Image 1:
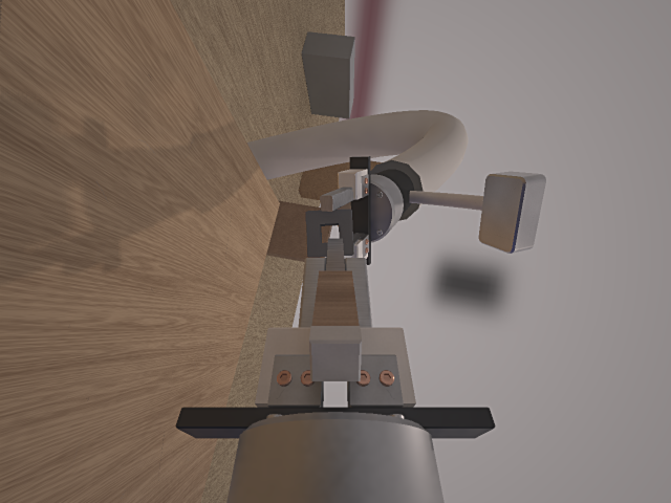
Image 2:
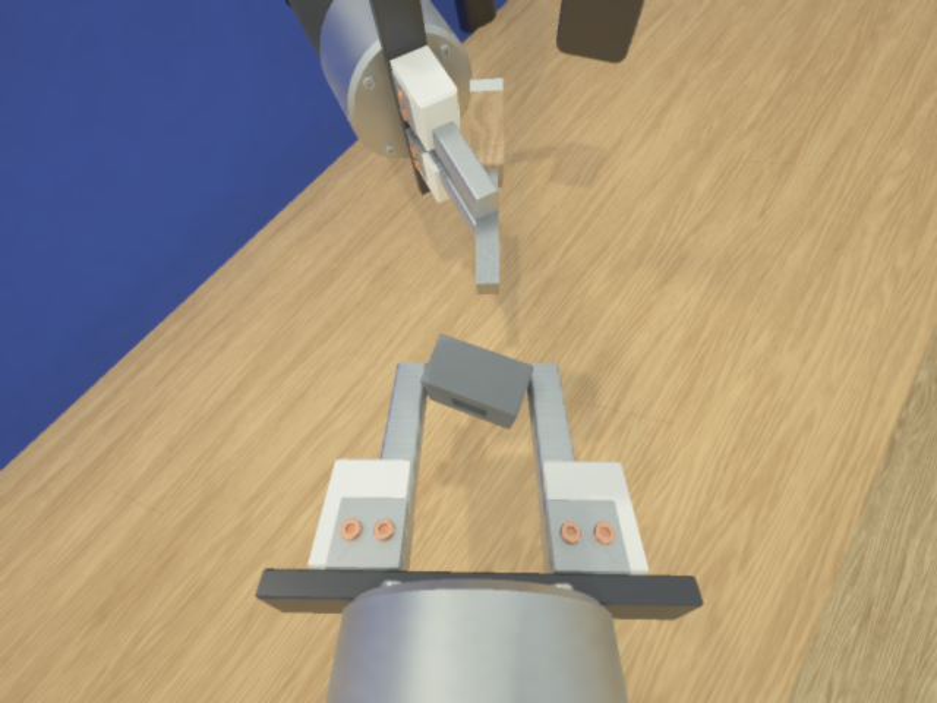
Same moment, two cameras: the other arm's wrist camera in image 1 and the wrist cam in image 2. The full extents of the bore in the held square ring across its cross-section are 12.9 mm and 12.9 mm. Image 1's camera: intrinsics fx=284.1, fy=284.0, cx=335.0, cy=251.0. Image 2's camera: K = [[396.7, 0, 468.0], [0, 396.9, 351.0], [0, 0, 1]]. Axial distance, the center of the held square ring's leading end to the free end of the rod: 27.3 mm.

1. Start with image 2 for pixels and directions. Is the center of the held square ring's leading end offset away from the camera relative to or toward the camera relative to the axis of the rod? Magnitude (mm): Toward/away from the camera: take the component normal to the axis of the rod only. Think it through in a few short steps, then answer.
Image 2: leading end at (485, 363), rod at (487, 289)
Image 1: leading end at (329, 233), rod at (335, 244)
Let g be the gap along the axis, d the offset away from image 2's camera, and s the offset to the right in image 2
s ≈ -0.9 mm
In image 2 it looks 26.0 mm out along the axis: 0.89 g + 0.46 d = 26.0
In image 1 it looks -3.9 mm across the axis (right is positive): -1.0 d - 0.02 s = -3.9
Solving: g = 27.2 mm, d = 3.9 mm
So: away, 3.9 mm
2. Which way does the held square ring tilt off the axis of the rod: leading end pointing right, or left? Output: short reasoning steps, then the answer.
Leading end at (485, 363)
10 mm back along its center line: (475, 389)
If it were straight, that would be at (485, 390)
The difference has a component of 10.0 px left
At about 2.88 px/mm, that's 10.0 / 2.88 = 3.5 mm
Its tail end leans asin(3.5 / 10) = 20° that way, so its leading end points right
So: right
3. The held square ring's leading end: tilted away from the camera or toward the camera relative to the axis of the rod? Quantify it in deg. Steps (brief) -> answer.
If it were straight, the held square ring would be seen about 73° from end-on
It's seen about 74° from end-on
Its tail end leans 74 - 73 = 1° away from the camera, so its leading end points toward the camera
So: toward, 1°
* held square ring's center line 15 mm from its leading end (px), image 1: (330, 234)
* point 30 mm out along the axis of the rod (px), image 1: (335, 230)
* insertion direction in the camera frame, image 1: [0.00, 0.35, -0.94]
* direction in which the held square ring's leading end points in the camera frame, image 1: [-0.01, 0.01, -1.00]
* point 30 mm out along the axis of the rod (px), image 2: (488, 367)
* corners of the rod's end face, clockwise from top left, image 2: (475, 283), (499, 283), (499, 294), (476, 294)
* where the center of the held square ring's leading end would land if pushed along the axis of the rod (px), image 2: (485, 294)
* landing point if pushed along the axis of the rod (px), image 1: (328, 246)
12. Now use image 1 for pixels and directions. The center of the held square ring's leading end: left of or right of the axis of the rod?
left
